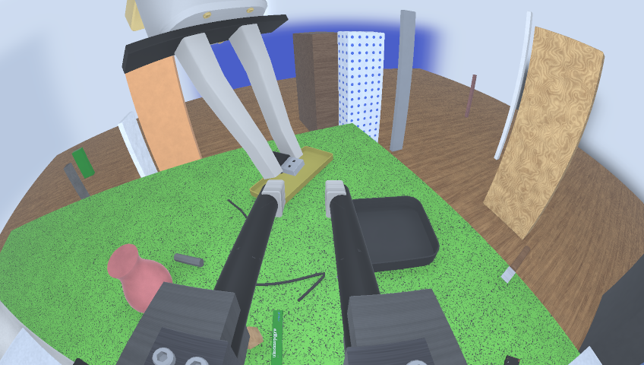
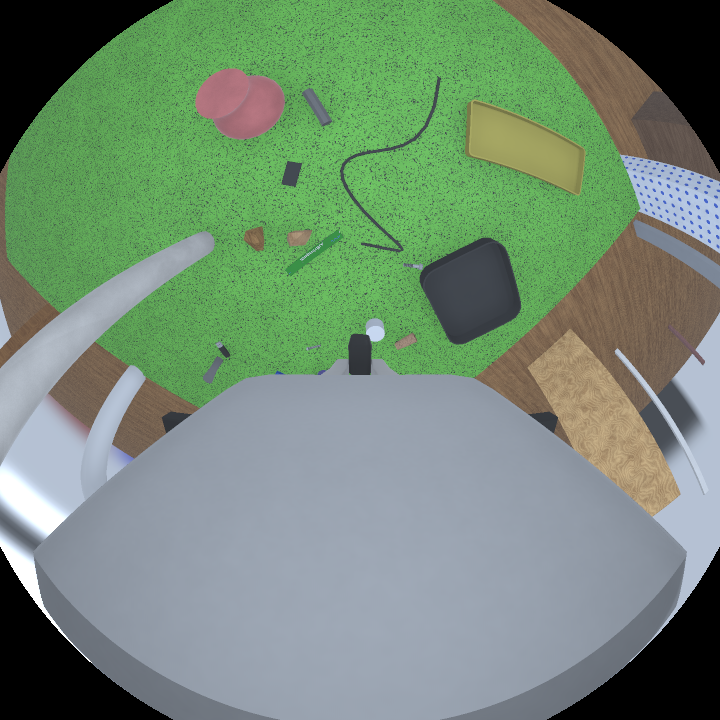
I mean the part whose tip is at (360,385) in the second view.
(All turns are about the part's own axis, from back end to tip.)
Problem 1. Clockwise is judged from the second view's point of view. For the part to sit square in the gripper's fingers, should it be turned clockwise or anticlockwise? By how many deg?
11° anticlockwise
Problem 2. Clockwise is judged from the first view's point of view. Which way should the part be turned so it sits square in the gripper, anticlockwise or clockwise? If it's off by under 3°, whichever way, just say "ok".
clockwise
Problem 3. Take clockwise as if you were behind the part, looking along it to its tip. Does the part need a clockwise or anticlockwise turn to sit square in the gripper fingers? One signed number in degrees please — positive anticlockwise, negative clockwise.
+11
